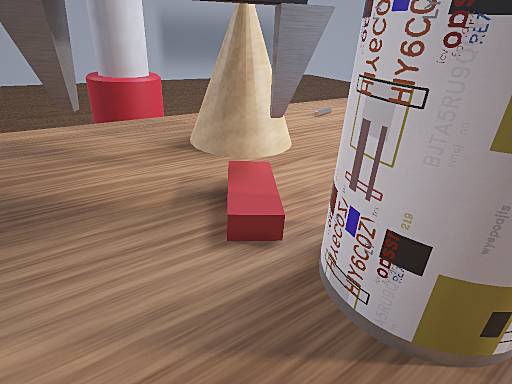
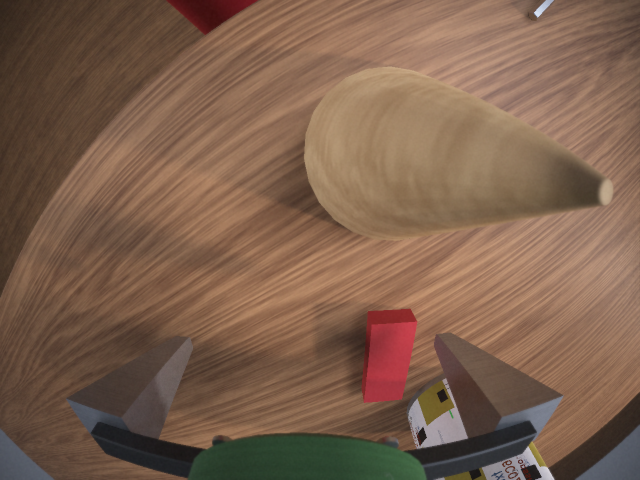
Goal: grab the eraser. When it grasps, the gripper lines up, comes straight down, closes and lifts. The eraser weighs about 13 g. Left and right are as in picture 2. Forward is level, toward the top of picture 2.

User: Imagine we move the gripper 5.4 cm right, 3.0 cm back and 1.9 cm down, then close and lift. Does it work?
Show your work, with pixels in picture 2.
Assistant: Open fingertips: (321, 369) and (498, 351)
Their height above the table: 1.7 cm
Way in: clear.
Between the pads: nothing. They close 0.5 cm short of it.
Answer: No

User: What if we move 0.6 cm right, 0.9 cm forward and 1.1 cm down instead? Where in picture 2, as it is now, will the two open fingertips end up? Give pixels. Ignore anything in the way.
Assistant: (210, 311) and (443, 306)

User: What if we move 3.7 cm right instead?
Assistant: (277, 348) and (506, 330)

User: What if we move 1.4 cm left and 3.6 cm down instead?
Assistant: (192, 299) and (385, 298)

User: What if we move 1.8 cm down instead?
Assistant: (205, 319) and (421, 316)
